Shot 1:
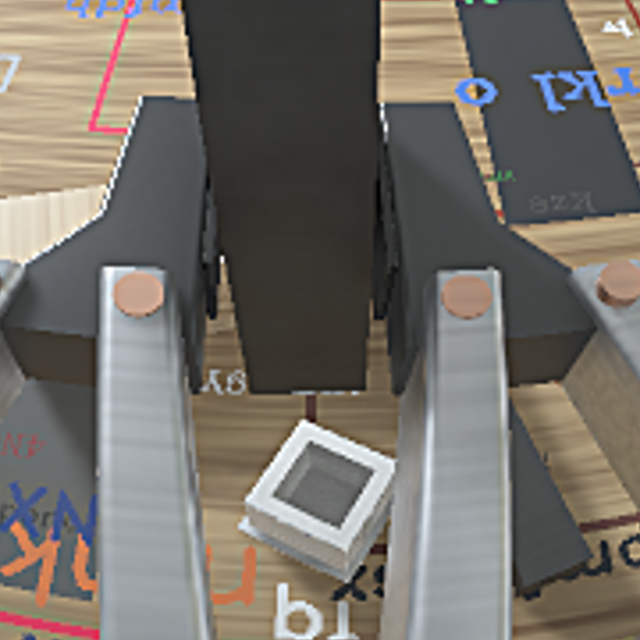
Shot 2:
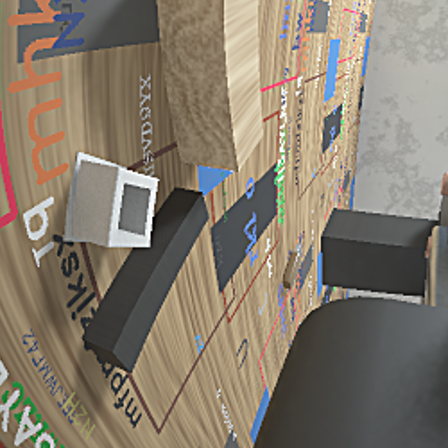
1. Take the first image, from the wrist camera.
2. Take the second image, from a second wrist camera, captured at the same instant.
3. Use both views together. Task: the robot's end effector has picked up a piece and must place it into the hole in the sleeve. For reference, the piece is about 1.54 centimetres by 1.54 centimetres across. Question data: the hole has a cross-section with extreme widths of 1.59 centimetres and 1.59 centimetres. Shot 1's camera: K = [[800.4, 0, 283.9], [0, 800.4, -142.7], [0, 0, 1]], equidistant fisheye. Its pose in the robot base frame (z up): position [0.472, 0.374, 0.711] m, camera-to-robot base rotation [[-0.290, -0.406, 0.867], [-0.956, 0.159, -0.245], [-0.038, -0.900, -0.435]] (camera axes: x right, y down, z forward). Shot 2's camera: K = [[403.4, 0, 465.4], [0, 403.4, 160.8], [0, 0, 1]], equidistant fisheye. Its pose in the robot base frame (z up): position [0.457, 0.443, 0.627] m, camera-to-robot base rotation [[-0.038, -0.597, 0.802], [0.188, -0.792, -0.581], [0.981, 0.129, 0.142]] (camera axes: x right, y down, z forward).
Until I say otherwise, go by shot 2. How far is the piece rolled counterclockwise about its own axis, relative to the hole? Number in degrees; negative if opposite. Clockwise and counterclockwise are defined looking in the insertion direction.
30.9

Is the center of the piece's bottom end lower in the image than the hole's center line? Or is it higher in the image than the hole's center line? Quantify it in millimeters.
Higher, 0.8 mm

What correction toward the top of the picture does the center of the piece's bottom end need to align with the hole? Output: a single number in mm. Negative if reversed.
-0.8

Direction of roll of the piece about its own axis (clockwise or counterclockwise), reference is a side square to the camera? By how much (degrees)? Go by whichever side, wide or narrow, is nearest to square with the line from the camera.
Counterclockwise, 33.4°

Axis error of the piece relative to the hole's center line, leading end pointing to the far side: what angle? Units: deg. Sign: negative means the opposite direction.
0.6

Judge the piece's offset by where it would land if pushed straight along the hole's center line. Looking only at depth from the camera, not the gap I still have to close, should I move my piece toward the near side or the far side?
Toward the far side.

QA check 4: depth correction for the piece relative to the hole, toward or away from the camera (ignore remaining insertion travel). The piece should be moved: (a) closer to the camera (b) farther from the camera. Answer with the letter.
b

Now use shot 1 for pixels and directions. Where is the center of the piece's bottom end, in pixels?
(306, 346)

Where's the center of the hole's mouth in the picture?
(323, 483)

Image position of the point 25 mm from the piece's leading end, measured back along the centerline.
(300, 246)

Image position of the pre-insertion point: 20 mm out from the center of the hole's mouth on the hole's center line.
(323, 451)

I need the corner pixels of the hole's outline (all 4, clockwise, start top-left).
(309, 439), (376, 469), (339, 529), (270, 496)

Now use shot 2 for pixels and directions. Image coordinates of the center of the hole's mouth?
(134, 210)

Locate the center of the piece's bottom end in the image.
(327, 245)

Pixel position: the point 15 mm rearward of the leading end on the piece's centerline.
(382, 252)

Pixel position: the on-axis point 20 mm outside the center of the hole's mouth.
(183, 222)

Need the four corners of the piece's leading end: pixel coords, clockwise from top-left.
(333, 207), (333, 253), (322, 285), (320, 235)

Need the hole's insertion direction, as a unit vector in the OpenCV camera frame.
[-0.98, -0.13, -0.14]

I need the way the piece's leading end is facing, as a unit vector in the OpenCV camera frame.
[-0.98, -0.12, -0.13]

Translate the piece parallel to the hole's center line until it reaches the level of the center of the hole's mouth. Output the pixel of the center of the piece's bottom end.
(129, 207)

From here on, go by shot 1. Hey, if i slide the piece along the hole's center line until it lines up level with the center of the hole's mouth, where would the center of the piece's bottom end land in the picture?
(312, 493)
